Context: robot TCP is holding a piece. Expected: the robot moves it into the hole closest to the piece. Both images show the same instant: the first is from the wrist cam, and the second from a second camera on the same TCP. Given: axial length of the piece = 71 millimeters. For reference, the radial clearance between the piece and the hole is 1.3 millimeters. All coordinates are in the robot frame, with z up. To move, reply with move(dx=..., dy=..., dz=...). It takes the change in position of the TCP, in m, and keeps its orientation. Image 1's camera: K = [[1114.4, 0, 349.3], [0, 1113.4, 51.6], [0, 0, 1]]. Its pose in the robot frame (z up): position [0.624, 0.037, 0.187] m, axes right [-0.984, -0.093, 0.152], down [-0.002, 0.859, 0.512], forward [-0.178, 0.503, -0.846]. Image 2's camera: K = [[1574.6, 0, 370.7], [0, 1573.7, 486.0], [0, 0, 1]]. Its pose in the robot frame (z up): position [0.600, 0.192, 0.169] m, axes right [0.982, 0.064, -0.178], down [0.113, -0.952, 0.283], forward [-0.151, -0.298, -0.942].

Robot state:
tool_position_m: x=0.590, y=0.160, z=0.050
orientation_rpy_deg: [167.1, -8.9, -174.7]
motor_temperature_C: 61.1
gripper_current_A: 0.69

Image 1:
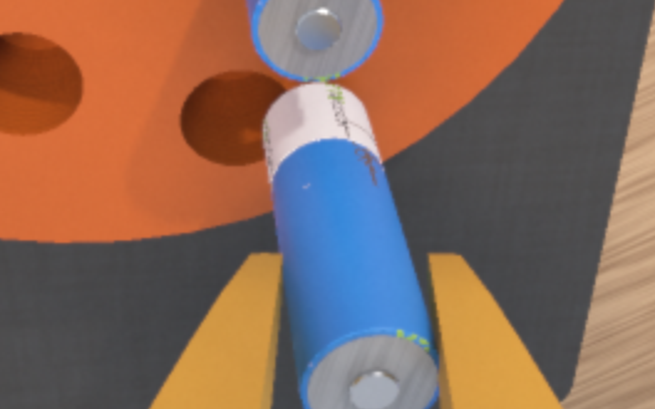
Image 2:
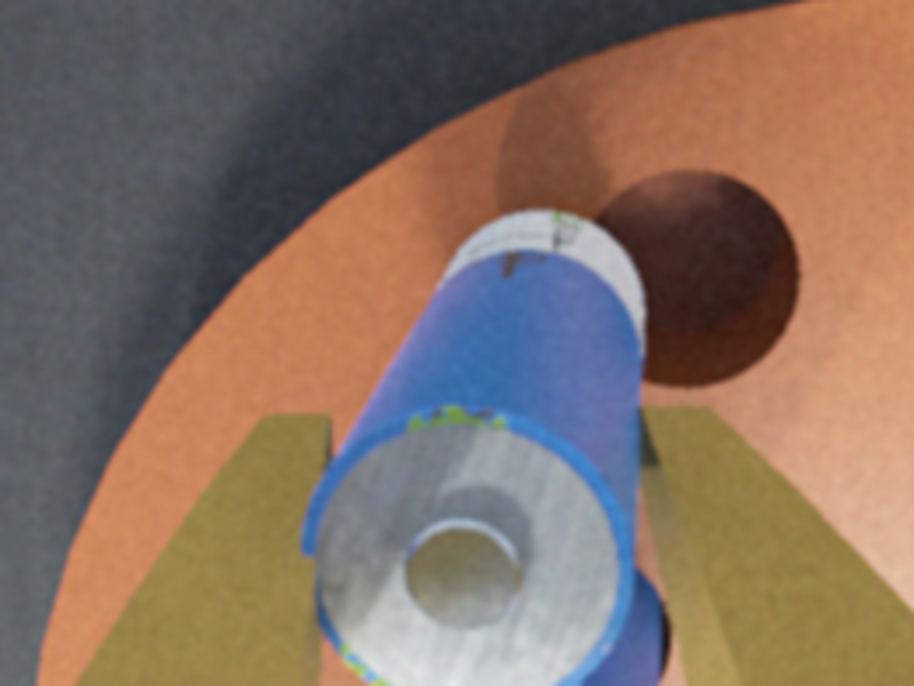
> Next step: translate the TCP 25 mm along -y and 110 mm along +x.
move(dx=0.110, dy=-0.025, dz=0.000)
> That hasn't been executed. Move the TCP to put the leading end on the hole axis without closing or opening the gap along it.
move(dx=0.015, dy=0.003, dz=0.000)
